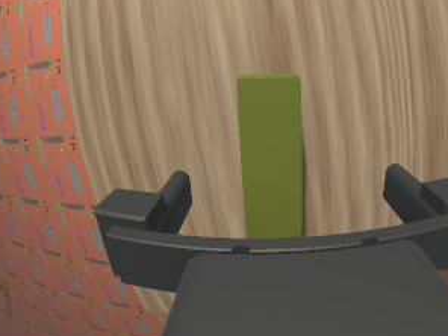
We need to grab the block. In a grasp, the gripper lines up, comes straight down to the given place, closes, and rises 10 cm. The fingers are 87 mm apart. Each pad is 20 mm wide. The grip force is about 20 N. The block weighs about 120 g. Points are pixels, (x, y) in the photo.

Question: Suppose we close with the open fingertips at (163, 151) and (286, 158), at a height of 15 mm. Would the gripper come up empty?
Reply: Yes
